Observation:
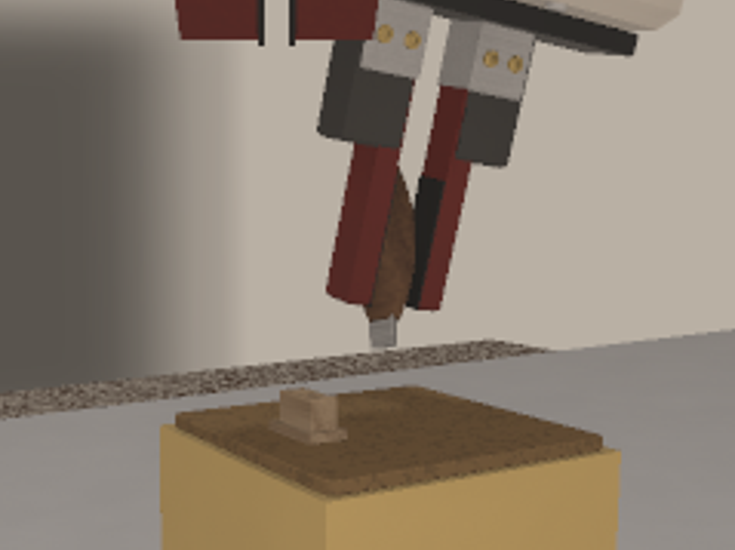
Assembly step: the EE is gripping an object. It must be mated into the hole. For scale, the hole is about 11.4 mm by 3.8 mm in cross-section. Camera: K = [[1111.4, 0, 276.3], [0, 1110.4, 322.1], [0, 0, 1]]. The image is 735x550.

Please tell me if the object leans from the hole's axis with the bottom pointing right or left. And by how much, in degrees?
right, 2.0°
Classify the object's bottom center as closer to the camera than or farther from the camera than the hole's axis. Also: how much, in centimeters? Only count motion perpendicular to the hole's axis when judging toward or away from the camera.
Unclear from this view: probably between 0.4 cm farther and 2.0 cm farther. A closer look or another angle would help.
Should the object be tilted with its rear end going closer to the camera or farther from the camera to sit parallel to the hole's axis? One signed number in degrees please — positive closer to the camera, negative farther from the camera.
+15.8
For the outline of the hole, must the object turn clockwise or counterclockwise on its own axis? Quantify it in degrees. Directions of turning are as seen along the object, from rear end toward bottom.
Unclear from this view: probably between 10.0° clockwise and 26.0° counterclockwise. A closer look or another angle would help.
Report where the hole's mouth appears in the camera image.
[307, 393]
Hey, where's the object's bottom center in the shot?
[385, 347]
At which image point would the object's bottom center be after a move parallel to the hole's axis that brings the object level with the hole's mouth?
[384, 385]
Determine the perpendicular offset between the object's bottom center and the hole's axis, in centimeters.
2.2 cm
